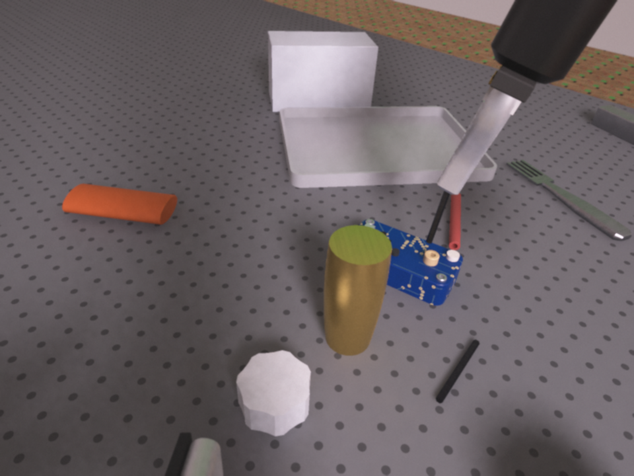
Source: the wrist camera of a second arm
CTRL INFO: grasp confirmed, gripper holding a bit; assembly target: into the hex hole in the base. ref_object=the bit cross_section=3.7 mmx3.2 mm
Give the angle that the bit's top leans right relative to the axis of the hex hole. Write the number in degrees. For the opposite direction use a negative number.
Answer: +5
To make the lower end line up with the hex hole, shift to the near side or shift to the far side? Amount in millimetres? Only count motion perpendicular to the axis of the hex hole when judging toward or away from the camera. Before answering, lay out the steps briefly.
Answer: Lower end at (428, 242), hex hole at (432, 254)
Gap along the axis ≈ 7.1 mm
Pushed straight in, it lands at (426, 251)
Its miss has a component of 1.1 px to the far side
Scale that way ≈ 1.04 px/mm
Offset = 1.1 / 1.04 = 1.1 mm
So: Near side, 1.1 mm
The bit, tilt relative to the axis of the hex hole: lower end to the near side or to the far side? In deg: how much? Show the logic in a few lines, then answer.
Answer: If it were straight, the bit would be seen about 53° from end-on
It's seen about 70° from end-on
Its top leans 70 - 53 = 17° to the far side, so its lower end points to the near side
So: Near side, 17 degrees
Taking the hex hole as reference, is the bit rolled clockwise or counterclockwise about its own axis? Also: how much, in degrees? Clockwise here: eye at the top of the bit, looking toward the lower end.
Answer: Hard to tell from this view: somewhere between 3 degrees clockwise and 58 degrees counterclockwise. I'd look again from closer, or from another side.
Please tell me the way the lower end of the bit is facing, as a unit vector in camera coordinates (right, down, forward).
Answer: [-0.23, 0.89, 0.39]
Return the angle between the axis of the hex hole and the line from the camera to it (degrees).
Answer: 52 degrees
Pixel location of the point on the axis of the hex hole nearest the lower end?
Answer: (434, 245)
